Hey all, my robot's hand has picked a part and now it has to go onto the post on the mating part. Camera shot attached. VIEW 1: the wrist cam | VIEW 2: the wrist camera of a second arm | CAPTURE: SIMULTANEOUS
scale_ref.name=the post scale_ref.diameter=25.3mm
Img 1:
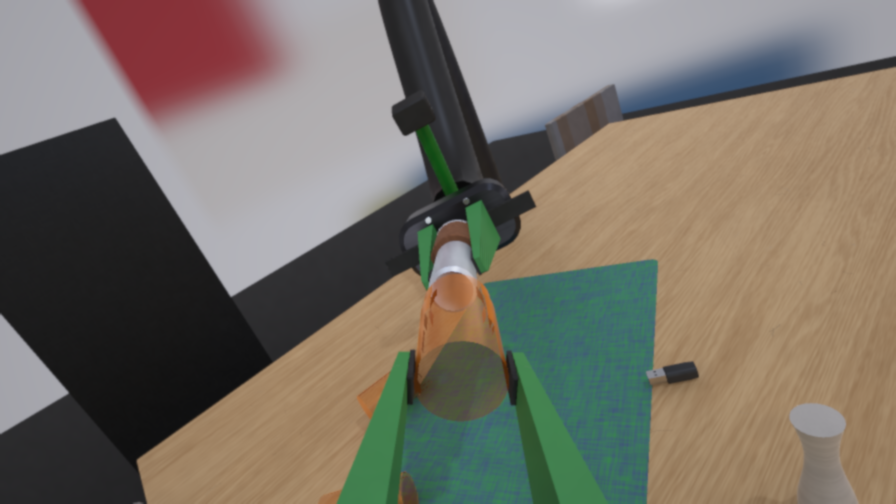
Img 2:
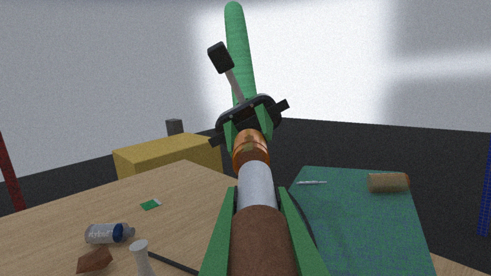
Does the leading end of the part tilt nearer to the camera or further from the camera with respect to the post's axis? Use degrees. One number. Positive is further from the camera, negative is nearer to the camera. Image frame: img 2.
-6

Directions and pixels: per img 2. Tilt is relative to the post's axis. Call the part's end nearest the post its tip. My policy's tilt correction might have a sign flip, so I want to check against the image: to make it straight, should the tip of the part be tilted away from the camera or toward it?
The tip should be tilted away from the camera.

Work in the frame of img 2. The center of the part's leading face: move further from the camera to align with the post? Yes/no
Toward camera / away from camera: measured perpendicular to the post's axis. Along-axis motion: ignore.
no

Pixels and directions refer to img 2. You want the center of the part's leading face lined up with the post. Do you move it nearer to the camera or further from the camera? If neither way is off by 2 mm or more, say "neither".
neither

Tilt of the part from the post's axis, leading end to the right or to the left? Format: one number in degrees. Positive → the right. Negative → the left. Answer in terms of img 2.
0
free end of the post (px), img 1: (452, 290)
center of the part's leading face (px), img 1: (457, 304)
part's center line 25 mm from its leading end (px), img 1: (458, 331)
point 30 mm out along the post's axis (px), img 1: (450, 313)
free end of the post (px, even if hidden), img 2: (254, 173)
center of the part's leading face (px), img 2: (251, 164)
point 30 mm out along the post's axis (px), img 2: (253, 156)
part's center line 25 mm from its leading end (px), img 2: (250, 154)
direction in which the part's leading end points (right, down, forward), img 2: [0.00, 0.26, -0.96]
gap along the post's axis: 18.4 mm
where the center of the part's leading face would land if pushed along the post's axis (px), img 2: (251, 175)
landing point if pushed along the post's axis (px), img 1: (458, 291)
